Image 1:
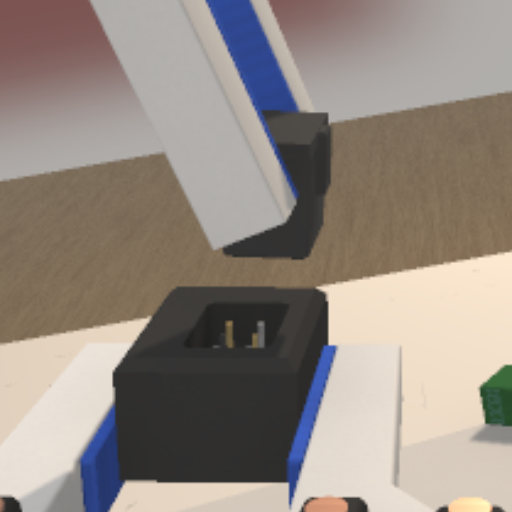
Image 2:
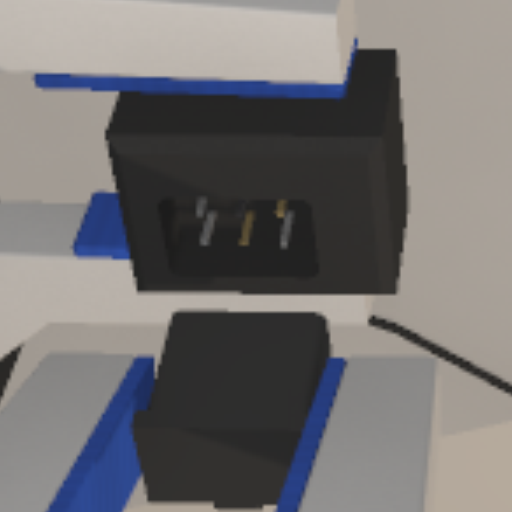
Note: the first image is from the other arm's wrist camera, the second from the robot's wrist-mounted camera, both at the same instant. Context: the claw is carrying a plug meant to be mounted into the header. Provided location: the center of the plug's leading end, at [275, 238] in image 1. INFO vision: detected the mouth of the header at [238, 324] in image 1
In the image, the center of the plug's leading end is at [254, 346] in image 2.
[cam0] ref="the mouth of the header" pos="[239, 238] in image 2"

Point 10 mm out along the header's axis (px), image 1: [235, 251]
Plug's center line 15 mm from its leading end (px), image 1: [275, 127]
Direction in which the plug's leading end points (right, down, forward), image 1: [-0.05, 0.97, 0.24]
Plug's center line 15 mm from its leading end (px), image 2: [229, 465]
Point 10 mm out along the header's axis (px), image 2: [223, 307]
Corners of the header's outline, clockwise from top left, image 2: [156, 198], [310, 199], [320, 278], [170, 276]
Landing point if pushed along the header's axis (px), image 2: [270, 271]
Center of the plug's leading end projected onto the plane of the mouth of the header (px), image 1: [277, 316]
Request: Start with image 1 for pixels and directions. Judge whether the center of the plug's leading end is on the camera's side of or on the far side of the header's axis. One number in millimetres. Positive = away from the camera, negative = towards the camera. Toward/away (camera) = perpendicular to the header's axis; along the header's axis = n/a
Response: 1.9
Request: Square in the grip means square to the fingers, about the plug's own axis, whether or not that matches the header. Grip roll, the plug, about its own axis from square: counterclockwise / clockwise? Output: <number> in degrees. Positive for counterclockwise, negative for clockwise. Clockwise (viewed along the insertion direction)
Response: 0
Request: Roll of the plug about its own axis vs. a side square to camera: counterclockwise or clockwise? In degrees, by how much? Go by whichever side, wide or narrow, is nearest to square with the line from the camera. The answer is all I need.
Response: Clockwise, 10 degrees
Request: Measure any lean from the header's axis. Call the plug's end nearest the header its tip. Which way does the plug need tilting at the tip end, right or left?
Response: Right
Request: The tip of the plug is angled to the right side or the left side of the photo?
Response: It is angled to the left side.
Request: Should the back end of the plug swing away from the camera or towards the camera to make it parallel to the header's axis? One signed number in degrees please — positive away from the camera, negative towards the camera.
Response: 1
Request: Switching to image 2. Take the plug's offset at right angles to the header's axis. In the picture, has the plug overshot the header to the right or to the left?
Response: It has overshot to the right.
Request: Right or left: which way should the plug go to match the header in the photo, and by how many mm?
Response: Left, 3.9 mm
